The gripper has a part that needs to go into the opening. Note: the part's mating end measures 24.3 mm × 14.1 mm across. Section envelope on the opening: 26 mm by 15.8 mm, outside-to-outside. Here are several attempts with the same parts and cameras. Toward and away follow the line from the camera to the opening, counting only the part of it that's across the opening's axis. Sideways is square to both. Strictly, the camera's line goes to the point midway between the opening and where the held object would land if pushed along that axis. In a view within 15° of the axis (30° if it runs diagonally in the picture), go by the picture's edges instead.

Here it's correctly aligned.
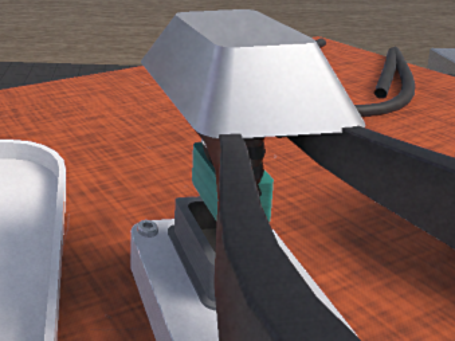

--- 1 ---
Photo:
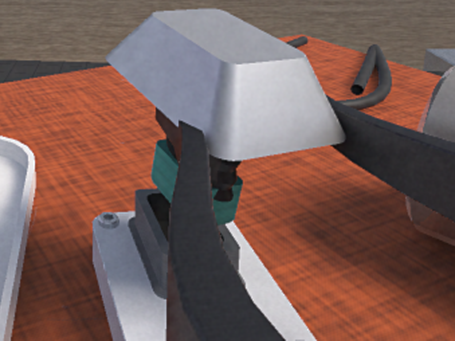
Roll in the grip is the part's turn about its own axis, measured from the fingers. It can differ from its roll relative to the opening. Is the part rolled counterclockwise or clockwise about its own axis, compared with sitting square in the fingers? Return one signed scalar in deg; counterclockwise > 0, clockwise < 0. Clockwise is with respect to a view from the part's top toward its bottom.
15
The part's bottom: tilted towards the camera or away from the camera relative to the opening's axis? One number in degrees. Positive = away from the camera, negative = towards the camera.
4
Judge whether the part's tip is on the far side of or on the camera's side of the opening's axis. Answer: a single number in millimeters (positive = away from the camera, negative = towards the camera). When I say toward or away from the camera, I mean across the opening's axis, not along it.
1.7
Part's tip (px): (190, 199)
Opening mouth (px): (182, 216)

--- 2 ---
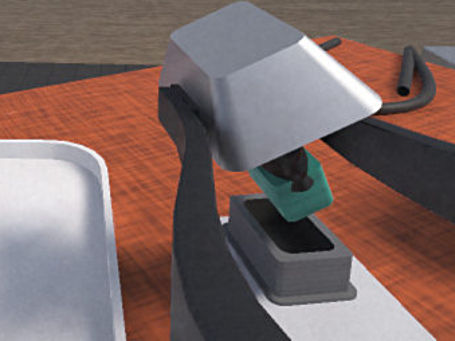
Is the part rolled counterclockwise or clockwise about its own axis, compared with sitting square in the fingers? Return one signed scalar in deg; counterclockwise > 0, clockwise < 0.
1
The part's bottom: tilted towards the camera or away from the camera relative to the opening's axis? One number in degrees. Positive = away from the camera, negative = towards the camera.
15
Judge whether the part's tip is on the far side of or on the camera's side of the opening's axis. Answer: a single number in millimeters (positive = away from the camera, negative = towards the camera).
0.2
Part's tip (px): (289, 188)
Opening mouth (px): (286, 223)

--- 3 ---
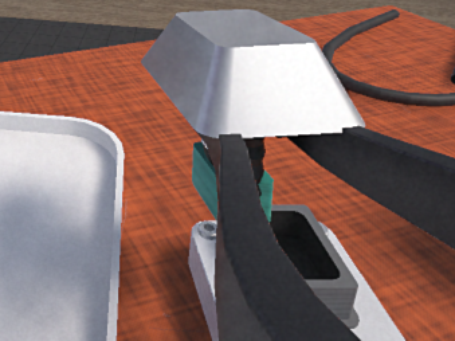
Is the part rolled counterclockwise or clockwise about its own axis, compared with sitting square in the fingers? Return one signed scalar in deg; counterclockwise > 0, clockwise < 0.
0
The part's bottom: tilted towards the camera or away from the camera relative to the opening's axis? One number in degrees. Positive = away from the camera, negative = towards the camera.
-6
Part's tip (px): (228, 202)
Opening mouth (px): (293, 242)

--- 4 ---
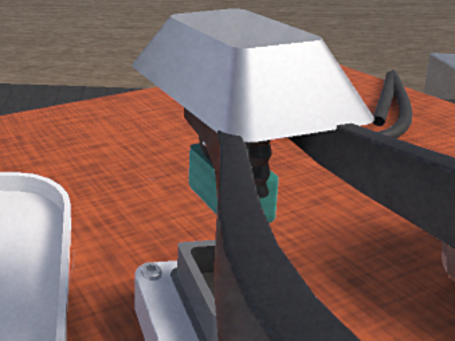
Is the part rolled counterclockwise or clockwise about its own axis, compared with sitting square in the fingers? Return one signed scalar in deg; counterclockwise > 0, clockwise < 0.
10
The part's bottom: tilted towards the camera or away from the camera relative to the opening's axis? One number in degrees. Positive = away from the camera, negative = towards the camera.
0
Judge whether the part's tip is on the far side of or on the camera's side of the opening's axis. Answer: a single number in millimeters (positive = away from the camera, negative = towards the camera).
-2.2
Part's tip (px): (229, 202)
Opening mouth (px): (228, 273)

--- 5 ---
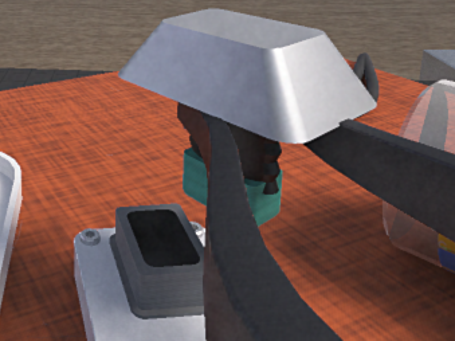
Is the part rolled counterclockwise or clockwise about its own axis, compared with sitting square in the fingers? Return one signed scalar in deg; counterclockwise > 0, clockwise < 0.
30
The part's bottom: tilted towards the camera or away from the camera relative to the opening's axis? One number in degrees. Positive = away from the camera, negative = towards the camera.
0
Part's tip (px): (228, 202)
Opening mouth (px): (161, 235)

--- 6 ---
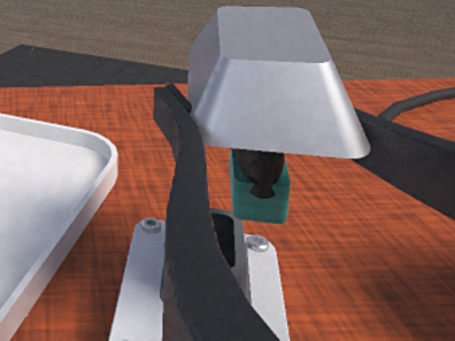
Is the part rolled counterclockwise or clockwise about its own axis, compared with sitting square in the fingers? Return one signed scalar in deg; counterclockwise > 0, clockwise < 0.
-20
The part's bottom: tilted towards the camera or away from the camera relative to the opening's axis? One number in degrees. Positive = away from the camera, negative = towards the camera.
8
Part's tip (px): (255, 194)
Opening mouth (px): (207, 236)
